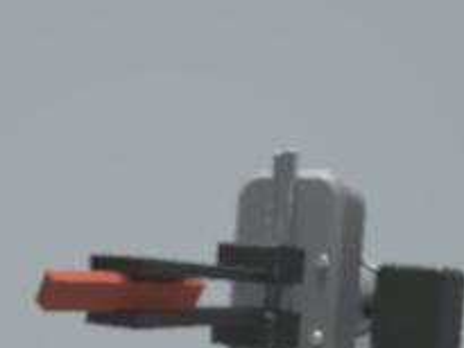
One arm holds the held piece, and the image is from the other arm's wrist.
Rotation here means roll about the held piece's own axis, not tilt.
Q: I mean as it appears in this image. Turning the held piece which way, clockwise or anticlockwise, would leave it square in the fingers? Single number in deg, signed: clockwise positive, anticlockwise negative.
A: -30
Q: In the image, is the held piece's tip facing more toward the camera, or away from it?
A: Toward
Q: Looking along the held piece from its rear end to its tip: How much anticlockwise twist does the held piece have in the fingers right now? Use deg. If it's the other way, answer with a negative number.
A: 30
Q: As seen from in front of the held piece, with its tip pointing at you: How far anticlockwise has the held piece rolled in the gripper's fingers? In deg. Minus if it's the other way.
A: -30
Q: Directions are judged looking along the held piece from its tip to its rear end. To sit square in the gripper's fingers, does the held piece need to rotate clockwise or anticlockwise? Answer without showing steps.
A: Anticlockwise
